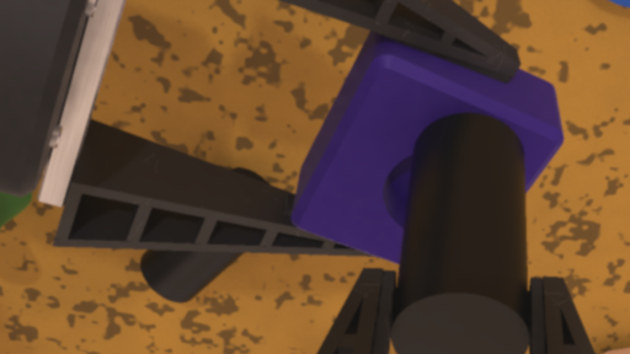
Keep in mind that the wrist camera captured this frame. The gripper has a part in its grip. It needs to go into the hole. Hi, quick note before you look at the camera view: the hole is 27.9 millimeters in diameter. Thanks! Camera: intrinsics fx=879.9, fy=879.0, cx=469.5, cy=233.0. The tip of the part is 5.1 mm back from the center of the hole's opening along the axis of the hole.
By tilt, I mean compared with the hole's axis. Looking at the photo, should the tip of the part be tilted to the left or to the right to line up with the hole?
To the left.
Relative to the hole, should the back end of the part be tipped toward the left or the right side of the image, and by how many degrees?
Toward the right side, 3 degrees
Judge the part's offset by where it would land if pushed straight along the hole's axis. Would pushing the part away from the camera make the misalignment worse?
No
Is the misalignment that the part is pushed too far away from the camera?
No
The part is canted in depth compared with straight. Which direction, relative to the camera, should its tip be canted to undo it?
Away from the camera
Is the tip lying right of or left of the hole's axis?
right
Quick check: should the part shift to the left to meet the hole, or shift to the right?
It should shift to the left.
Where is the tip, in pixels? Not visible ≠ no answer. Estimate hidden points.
(468, 158)
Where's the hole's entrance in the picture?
(442, 196)
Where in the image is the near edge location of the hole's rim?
(441, 148)
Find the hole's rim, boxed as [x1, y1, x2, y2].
[383, 148, 501, 239]
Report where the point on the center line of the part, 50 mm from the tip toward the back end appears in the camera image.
(460, 333)
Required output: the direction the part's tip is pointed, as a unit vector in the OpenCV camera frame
[0.03, -0.69, 0.72]
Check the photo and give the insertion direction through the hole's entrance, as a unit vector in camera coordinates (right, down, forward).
[-0.02, -0.67, 0.74]
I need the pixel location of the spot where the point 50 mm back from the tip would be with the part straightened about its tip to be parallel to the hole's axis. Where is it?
(475, 328)
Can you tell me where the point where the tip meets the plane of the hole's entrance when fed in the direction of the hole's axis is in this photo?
(468, 144)
